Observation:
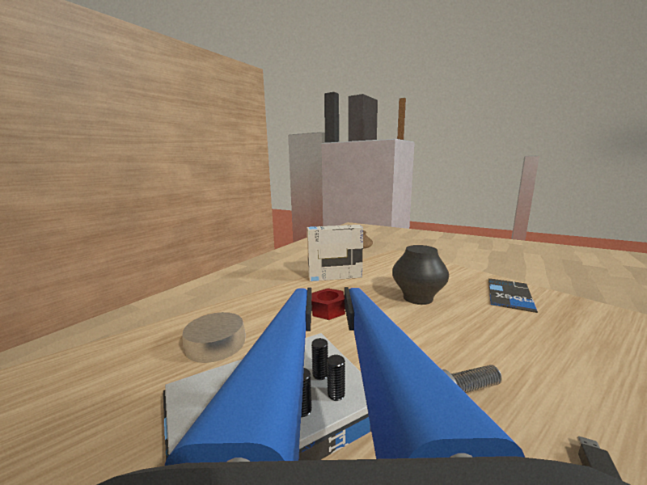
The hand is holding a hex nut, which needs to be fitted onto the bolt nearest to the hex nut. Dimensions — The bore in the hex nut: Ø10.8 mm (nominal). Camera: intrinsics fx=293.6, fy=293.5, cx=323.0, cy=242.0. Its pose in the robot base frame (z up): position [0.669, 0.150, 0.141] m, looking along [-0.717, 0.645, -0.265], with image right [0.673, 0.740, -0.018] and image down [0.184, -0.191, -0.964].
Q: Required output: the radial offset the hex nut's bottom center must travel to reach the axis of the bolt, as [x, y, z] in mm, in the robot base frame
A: [0.6, 4.2, 0.0]

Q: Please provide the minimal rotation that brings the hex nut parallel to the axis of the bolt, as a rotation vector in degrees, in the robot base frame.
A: [-2, 2, 0]

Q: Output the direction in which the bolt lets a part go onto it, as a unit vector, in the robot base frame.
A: [0.00, 0.00, -1.00]

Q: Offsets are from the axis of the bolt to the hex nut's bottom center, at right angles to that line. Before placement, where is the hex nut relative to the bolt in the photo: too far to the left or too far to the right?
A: It's too far to the left.

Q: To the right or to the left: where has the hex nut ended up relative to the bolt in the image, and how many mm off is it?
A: To the left, 3.4 mm

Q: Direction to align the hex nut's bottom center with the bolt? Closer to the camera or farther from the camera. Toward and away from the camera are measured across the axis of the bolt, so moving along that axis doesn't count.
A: Farther

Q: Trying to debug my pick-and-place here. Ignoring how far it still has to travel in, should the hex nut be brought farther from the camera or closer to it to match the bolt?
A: Farther

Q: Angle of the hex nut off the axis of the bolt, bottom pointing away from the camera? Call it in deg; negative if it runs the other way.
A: 0.0

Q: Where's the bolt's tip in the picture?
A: [336, 359]

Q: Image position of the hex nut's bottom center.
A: [328, 311]

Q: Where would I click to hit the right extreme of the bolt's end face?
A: [344, 359]

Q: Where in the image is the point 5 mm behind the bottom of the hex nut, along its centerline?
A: [328, 302]

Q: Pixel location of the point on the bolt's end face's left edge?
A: [327, 359]

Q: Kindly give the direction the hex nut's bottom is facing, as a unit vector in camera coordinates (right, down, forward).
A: [0.07, 0.96, 0.26]

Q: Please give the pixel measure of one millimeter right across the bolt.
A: 1.9

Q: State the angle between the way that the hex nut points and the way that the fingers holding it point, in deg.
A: 90.2°

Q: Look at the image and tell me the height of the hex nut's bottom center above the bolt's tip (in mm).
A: 30.3 mm

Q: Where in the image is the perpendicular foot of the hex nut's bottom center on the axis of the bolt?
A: [335, 308]

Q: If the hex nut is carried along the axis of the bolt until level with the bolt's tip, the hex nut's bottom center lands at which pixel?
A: [329, 362]

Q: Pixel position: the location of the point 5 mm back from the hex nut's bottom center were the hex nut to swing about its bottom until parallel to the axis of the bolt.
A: [328, 302]
